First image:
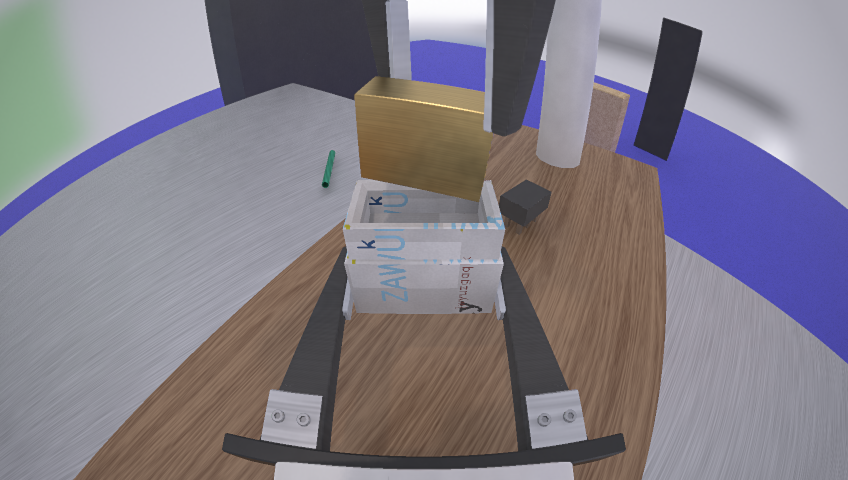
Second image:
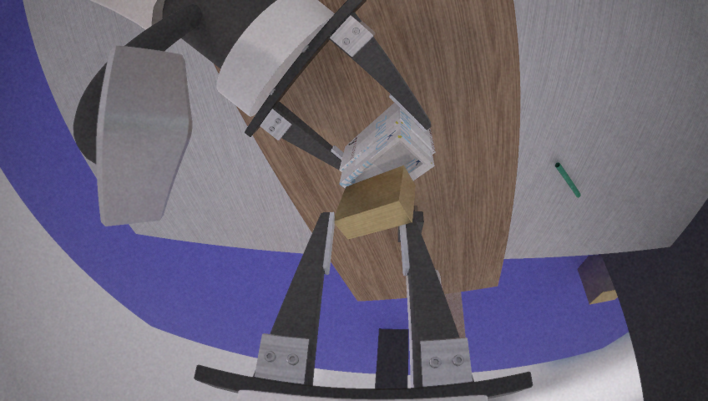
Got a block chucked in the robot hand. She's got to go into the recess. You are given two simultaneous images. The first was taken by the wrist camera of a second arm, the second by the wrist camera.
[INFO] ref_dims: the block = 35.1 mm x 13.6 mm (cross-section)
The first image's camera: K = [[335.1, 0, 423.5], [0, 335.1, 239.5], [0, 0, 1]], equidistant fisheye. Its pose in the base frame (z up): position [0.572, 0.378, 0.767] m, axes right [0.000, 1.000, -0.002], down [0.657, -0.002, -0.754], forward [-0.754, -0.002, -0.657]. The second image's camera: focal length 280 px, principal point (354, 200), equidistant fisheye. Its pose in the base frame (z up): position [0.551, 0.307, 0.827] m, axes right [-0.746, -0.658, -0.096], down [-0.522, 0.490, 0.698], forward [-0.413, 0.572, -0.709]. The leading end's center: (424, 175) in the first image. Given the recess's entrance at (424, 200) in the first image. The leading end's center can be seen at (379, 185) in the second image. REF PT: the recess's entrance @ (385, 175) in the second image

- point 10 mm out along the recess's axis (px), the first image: (424, 174)
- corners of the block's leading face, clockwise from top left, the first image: (377, 153), (485, 175), (479, 202), (361, 177)
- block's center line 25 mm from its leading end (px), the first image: (429, 99)
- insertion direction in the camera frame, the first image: [0.00, 0.74, 0.67]
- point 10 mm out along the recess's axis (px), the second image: (384, 187)
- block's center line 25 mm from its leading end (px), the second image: (371, 219)
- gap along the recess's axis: 11.6 mm
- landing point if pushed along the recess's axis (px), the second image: (380, 172)
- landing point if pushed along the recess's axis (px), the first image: (424, 206)
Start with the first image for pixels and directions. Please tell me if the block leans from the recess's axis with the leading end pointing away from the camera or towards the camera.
away
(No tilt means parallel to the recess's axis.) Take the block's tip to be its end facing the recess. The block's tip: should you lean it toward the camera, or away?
toward
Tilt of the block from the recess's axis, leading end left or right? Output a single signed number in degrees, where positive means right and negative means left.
-3
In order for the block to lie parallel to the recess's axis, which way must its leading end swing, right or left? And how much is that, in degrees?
right, 3°
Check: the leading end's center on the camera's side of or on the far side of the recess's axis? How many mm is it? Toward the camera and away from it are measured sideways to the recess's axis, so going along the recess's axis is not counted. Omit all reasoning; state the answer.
camera's side, 3.4 mm
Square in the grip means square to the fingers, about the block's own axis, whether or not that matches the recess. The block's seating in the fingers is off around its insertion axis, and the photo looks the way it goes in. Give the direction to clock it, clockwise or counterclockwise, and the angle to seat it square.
clockwise, 31°
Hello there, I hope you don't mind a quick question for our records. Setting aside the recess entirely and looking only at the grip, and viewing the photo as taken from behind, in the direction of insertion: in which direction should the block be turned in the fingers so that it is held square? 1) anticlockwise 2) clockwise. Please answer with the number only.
2
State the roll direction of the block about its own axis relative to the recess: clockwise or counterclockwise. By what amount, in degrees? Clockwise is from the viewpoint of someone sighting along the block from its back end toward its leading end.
clockwise, 15°
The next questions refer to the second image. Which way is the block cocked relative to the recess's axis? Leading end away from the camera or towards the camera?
away
